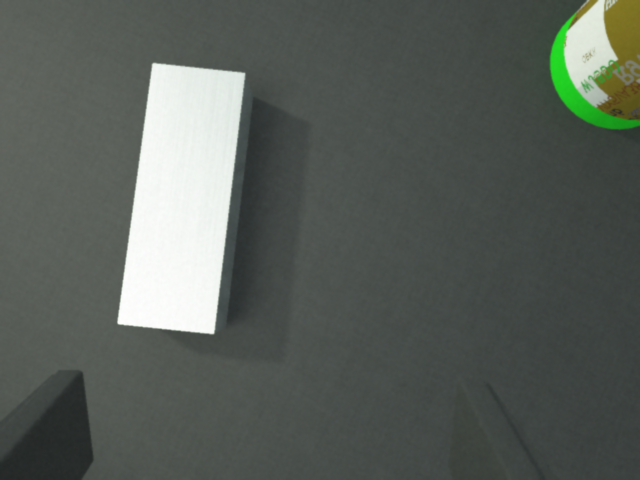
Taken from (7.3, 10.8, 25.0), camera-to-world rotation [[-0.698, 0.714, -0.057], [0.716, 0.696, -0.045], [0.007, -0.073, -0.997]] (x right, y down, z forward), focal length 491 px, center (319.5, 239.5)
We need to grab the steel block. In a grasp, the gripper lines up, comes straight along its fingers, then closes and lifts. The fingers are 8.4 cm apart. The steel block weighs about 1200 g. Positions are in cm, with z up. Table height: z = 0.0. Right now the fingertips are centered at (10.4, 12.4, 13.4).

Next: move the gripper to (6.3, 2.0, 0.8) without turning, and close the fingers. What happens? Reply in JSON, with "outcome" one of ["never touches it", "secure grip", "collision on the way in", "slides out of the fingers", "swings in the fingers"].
{"outcome": "swings in the fingers"}

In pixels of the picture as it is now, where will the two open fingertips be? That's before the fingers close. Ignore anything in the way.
(120, 136) and (288, 140)

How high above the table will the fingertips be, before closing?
0.8 cm

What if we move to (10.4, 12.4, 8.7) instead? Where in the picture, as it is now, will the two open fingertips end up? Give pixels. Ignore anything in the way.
(155, 375) and (412, 380)
